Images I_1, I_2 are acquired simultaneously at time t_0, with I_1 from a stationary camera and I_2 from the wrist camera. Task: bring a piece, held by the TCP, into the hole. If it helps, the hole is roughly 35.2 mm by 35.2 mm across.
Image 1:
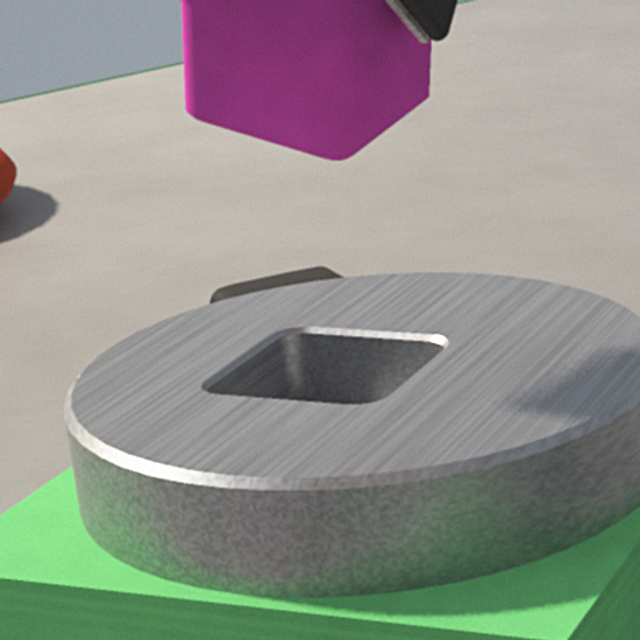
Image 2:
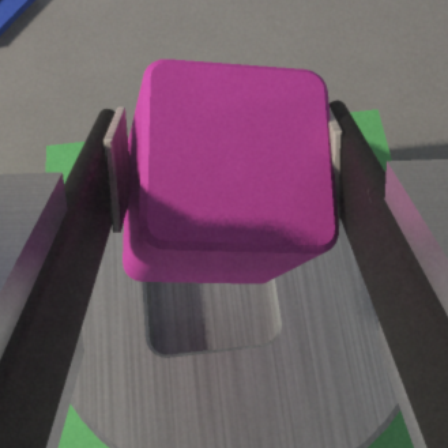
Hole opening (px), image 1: (327, 363)
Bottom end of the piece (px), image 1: (310, 106)
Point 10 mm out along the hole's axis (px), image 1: (322, 312)
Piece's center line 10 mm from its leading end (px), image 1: (310, 55)
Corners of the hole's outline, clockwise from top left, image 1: (196, 390), (287, 326), (452, 337), (373, 404)
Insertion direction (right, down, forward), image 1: [0.04, 0.93, 0.36]
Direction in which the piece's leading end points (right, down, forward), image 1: [-0.11, 0.82, 0.56]
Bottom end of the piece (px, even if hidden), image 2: (200, 206)
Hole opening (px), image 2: (208, 284)
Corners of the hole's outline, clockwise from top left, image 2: (142, 232), (261, 218), (280, 341), (150, 356)
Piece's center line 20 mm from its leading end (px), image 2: (218, 182)
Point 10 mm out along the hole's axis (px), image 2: (207, 273)
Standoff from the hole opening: 48 mm
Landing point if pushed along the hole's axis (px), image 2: (207, 271)
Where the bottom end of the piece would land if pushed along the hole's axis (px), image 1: (337, 356)

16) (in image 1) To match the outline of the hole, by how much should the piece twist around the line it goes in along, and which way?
Anticlockwise, 5°.

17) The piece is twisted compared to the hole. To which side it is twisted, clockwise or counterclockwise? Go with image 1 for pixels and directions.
Clockwise

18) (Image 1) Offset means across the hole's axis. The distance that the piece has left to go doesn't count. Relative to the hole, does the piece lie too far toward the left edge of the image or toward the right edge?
It lies too far toward the right edge.

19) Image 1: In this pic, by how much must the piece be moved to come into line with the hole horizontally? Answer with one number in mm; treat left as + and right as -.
+2 mm

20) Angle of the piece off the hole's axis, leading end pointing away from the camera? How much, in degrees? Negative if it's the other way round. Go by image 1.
14

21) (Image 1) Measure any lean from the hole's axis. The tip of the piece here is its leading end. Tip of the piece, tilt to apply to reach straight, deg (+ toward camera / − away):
14°

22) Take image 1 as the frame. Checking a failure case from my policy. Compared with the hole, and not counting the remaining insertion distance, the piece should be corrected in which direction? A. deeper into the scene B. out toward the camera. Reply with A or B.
B

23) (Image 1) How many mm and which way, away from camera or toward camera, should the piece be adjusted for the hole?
3 mm toward the camera.

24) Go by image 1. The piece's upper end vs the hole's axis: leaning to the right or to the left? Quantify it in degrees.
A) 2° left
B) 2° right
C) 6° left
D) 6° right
D

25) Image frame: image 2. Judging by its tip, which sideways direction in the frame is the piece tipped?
Left

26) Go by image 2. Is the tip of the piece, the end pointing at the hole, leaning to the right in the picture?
No
